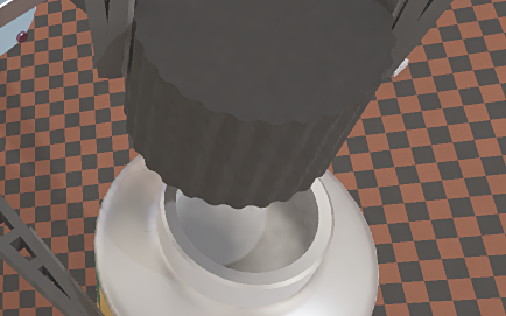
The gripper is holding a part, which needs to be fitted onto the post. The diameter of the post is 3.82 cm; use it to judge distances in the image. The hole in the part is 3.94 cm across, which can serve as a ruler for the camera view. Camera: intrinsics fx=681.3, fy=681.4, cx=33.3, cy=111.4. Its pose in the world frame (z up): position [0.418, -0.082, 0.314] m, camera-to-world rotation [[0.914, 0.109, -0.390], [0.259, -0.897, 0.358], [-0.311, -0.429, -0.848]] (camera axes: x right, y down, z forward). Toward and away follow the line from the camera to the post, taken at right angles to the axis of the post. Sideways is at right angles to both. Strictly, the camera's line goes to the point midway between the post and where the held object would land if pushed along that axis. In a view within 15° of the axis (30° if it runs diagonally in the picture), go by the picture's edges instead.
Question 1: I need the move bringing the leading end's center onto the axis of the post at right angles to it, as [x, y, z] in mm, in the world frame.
[8.2, -8.0, -0.1]

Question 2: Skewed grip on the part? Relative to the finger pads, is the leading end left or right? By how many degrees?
Right, 1°

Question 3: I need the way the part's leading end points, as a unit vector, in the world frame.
[-0.21, -0.17, -0.96]

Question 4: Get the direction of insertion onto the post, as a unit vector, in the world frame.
[-0.18, -0.17, -0.97]

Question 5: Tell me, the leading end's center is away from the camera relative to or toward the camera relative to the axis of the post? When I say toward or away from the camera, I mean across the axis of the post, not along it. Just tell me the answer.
Away

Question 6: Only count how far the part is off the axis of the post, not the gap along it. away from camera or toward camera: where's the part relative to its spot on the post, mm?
away from camera, 7.1 mm

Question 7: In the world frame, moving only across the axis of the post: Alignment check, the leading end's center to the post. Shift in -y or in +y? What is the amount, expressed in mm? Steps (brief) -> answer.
Move right ≈ 9.1 mm, along [0.98, -0.12, -0.16]
Move away from the camera ≈ -7.1 mm, along [0.09, 0.98, -0.19]
y: 9.1 × -0.12 + -7.1 × 0.98 = -8.0 mm
So: -y, 8.0 mm
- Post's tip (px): (246,206)
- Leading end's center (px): (229,113)
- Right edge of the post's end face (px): (330,233)
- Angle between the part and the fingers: 7°
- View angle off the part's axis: 35°
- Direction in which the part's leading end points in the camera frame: [0.06, 0.55, 0.84]
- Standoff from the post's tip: 23.5 mm
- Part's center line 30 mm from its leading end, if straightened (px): (254,16)
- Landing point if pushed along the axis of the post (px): (214,168)
